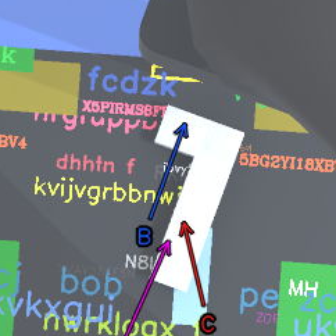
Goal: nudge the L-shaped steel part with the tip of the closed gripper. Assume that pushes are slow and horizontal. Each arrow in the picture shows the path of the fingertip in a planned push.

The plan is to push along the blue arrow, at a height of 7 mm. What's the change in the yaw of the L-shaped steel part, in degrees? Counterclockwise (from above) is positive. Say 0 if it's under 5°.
-9

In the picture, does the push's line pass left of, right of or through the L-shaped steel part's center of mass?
Left of it

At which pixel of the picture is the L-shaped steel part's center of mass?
(193, 191)

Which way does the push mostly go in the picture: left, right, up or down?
up
